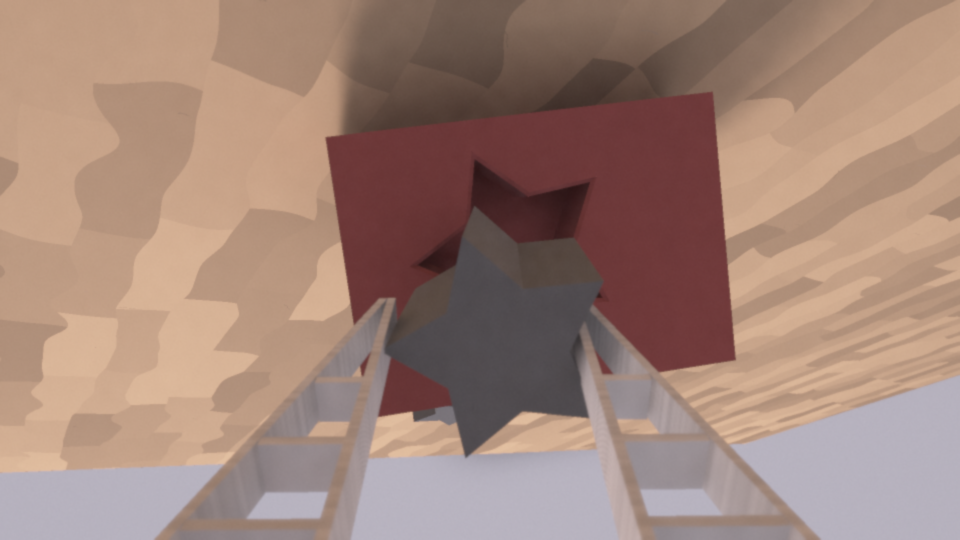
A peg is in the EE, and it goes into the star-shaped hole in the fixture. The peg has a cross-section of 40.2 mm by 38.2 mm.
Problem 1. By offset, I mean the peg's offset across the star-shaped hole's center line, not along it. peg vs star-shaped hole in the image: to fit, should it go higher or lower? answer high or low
high
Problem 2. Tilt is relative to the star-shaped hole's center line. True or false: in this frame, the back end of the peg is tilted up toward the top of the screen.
False
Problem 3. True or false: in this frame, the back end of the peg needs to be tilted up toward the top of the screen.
True
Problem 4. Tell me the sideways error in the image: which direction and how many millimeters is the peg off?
Left, 5.8 mm
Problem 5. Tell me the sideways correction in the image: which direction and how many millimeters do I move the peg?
Right, 5.8 mm
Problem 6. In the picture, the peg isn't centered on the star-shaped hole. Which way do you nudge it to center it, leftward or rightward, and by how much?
Rightward, 5.8 mm
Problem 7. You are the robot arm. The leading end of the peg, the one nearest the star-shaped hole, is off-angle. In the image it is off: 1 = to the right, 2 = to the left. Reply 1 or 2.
1
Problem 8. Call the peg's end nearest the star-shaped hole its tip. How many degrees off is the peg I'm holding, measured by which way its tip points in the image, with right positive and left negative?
8°
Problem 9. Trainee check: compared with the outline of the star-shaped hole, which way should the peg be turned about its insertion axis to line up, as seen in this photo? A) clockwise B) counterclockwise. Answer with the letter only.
B
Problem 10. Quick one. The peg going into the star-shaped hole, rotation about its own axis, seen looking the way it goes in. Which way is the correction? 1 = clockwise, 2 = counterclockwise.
2
